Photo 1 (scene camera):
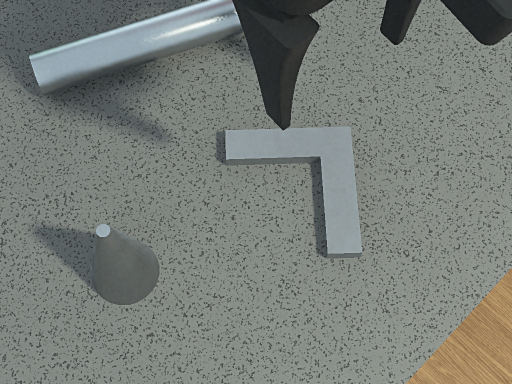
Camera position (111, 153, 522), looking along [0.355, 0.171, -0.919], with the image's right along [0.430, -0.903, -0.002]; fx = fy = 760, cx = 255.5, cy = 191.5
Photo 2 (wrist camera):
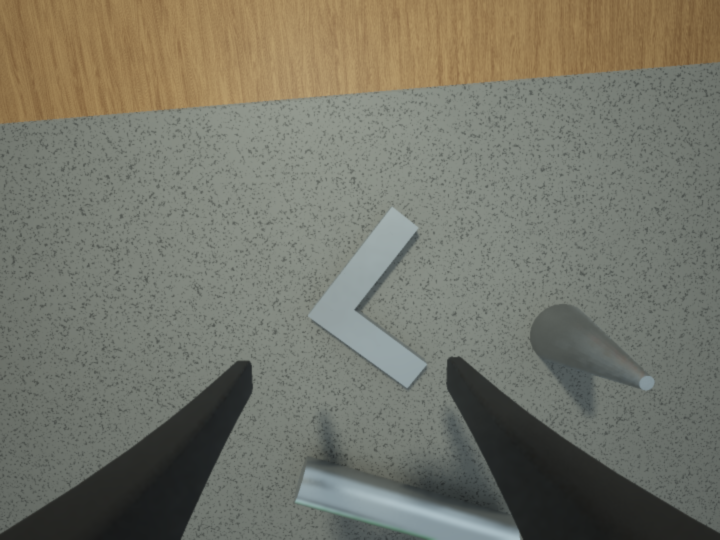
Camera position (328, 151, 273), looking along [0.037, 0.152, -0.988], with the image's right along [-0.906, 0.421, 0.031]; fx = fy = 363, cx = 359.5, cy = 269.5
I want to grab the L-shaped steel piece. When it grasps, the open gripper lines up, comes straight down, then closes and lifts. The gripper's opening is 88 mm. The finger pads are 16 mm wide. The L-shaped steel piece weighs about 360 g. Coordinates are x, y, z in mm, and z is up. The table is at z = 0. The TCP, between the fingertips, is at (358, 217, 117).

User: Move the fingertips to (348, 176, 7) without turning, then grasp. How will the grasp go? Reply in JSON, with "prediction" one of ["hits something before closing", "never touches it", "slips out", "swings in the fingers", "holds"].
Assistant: {"prediction": "hits something before closing"}

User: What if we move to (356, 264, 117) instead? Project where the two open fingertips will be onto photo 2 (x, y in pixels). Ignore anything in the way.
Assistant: (303, 460) and (488, 456)

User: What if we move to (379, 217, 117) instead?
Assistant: (209, 395) and (403, 391)

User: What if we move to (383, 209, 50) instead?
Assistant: (238, 335) and (377, 333)

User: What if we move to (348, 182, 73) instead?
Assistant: (259, 281) and (417, 279)

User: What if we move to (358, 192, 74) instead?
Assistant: (252, 304) and (409, 302)

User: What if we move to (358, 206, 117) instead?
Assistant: (241, 355) and (437, 352)

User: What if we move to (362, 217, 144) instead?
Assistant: (222, 411) and (453, 407)

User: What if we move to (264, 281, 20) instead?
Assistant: (443, 339) and (561, 337)
